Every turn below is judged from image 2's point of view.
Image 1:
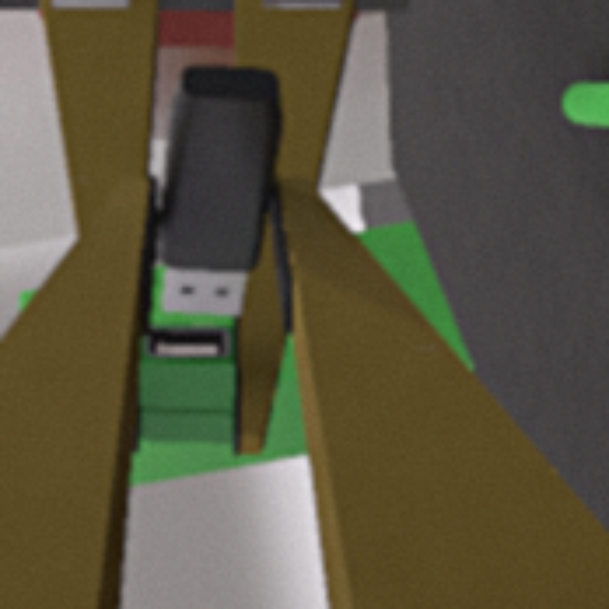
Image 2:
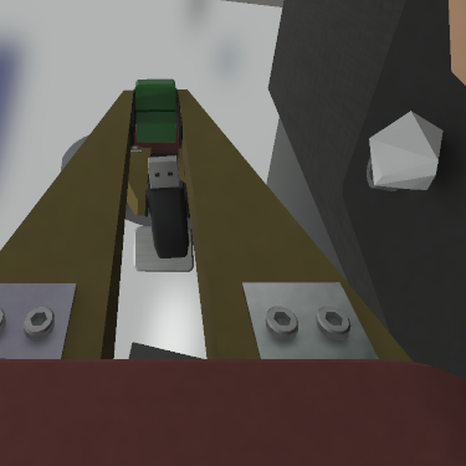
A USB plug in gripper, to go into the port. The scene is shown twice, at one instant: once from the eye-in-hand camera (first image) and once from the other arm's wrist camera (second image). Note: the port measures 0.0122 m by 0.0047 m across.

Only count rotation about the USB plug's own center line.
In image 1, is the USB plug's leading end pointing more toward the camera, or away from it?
Away
